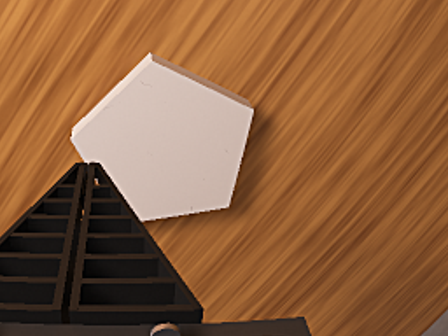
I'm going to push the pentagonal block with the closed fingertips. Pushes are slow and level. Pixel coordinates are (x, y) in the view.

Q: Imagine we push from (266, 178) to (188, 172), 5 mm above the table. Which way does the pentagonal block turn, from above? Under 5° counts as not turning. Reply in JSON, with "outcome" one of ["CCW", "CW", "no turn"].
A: {"outcome": "CW"}
